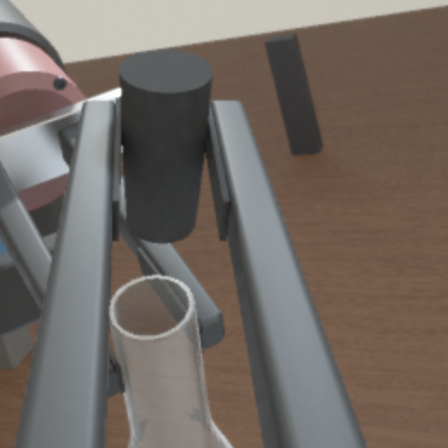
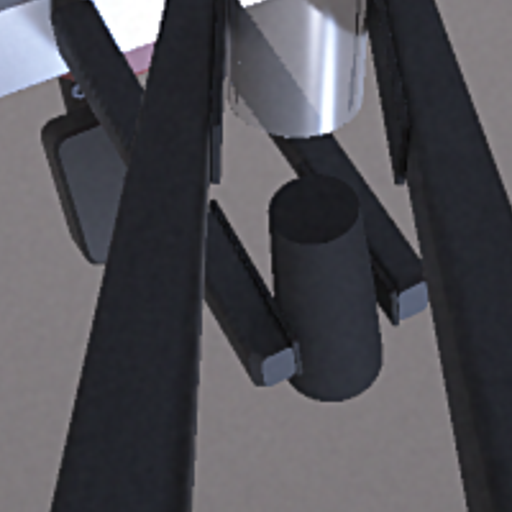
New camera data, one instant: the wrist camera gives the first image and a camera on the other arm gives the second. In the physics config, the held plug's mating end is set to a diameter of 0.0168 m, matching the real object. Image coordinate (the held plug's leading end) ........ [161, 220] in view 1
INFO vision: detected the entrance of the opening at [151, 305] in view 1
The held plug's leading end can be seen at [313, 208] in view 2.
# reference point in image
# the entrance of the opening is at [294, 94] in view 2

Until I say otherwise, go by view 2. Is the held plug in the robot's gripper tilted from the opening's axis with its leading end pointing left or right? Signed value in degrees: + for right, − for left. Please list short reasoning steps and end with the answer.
Leading end at [313, 208]
30 mm back along its center line: [329, 334]
If it were straight, that would be at [307, 344]
The difference has a component of 22.1 px right
At about 5.87 px/mm, that's 22.1 / 5.87 = 3.8 mm
Its tail end leans asin(3.8 / 30) = 7° that way, so its leading end points left
So: -7

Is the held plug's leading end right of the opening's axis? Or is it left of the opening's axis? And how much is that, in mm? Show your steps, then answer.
Leading end at [313, 208], opening at [294, 94]
Gap along the axis ≈ 24.9 mm
Pushed straight in, it lands at [320, 79]
Its miss has a component of 25.2 px right
Scale that way ≈ 6.79 px/mm
Offset = 25.2 / 6.79 = 3.7 mm
So: right, 3.7 mm

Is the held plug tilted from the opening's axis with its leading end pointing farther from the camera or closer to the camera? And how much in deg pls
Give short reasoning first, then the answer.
Leading end at [313, 208]
30 mm back along its center line: [329, 334]
If it were straight, that would be at [307, 344]
The difference has a component of 10.5 px farther from the camera
At about 4.8 px/mm, that's 10.5 / 4.8 = 2.2 mm
Its tail end leans asin(2.2 / 30) = 4° that way, so its leading end points closer to the camera
So: closer, 4°

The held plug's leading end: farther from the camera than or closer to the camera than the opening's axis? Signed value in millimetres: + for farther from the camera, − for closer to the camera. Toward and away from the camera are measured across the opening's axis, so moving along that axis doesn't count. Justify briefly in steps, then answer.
View 2: leading end at [313, 208], opening at [294, 94]
View 1: leading end at [161, 220], opening at [151, 305]
Let g be the gap along the axis, d the offset away from view 2's camera, and s the offset to the right in view 2
s ≈ 3.7 mm
In view 2 it looks 17.5 mm out along the axis: 0.8 g - 0.6 d + 0.01 s = 17.5
In view 1 it looks 5.0 mm across the axis (right is positive): 0.39 d + 0.92 s = 5.0
Solving: g = 24.9 mm, d = 4.1 mm
So: 4.1
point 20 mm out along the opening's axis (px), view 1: [139, 236]
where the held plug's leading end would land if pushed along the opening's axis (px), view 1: [174, 309]

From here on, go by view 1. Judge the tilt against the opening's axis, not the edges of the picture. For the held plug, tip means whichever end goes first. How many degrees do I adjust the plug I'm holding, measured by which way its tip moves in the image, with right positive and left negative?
8°
